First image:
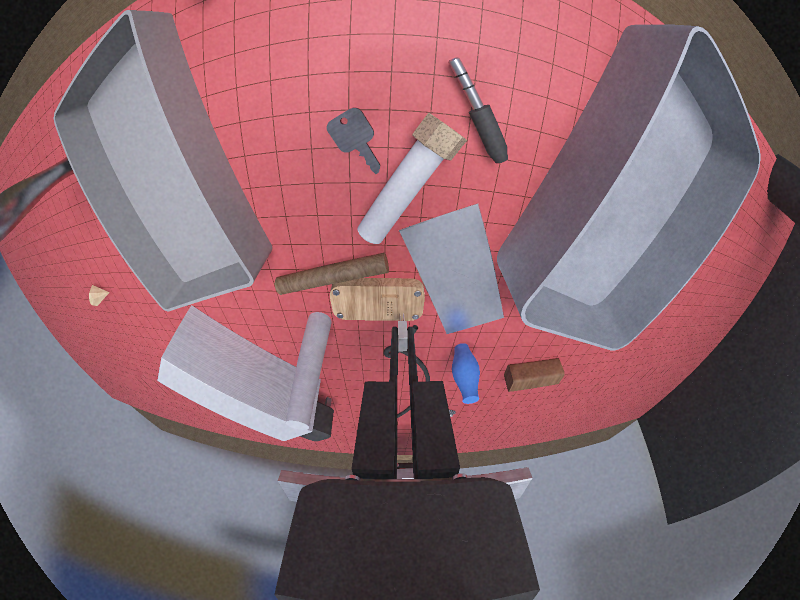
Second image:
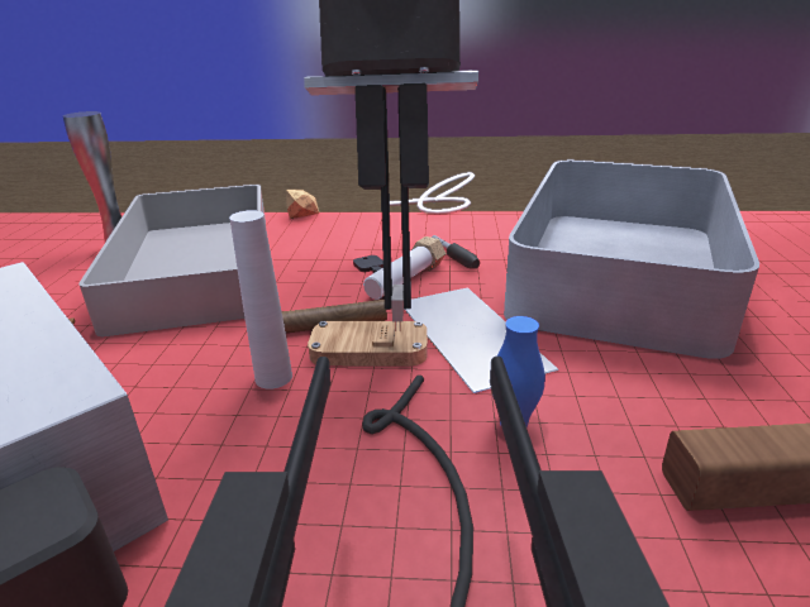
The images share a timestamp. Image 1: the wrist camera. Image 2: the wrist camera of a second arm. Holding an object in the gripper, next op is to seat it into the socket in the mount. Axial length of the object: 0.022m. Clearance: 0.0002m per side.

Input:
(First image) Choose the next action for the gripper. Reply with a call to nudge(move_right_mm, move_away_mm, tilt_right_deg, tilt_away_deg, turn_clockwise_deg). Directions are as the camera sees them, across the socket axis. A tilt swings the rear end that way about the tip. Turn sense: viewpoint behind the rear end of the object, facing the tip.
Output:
nudge(-8.7, -4.0, -1, -4, 2)
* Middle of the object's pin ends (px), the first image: [401, 319]
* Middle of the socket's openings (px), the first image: [389, 308]
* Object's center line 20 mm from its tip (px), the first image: [402, 342]
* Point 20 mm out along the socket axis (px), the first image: [389, 329]
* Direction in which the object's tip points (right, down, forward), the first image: [-0.03, -0.73, 0.68]
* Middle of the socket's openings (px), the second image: [384, 331]
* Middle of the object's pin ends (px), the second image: [398, 324]
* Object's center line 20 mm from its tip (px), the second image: [397, 294]
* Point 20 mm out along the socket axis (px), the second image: [382, 301]
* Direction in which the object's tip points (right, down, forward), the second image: [0.01, 0.84, 0.54]
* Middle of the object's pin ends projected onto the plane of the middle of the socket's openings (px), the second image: [398, 335]
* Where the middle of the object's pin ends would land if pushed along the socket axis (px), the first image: [401, 312]
